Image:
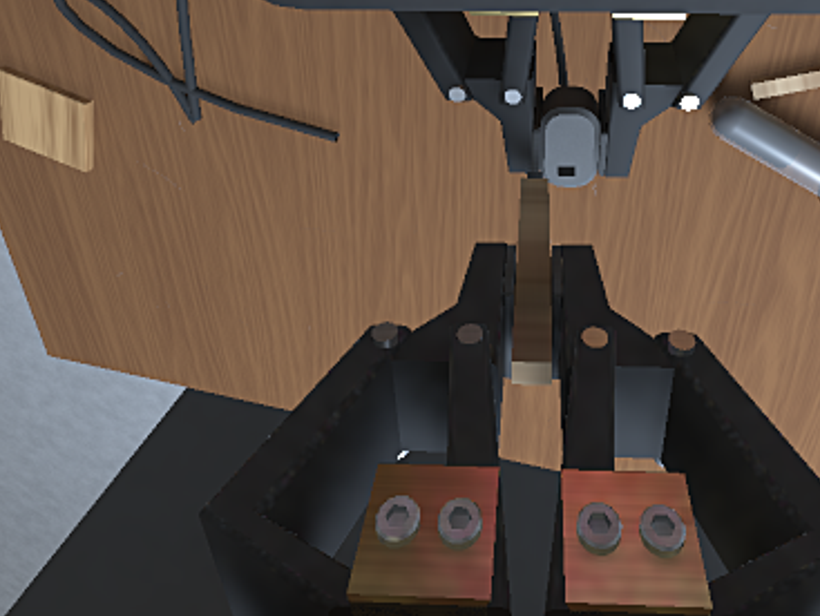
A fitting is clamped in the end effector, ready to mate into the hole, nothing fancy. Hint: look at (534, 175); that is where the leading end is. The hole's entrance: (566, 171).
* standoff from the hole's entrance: 2 mm
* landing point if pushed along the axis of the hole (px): (535, 172)
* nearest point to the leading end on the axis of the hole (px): (566, 174)
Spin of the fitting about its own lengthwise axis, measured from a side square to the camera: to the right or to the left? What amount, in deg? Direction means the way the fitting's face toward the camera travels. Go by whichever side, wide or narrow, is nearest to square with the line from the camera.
Hard to tell from this view: probably between 9.0° left and 30.0° right. A closer look or another angle would help.
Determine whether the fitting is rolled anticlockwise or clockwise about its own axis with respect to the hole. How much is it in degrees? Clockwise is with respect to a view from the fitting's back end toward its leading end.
Can't tell exactly from this view: somewhere between 15.0° clockwise and 25.0° anticlockwise. I'd look again from closer, or from another side.
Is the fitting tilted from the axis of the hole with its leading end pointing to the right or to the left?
left
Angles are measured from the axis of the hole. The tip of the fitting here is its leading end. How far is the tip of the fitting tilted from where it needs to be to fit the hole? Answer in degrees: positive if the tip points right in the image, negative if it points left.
-2.4°
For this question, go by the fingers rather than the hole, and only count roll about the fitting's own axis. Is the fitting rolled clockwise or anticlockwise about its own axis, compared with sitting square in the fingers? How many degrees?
Unclear from this view: somewhere between 27.0° clockwise and 12.0° anticlockwise. A closer look or another angle would help.
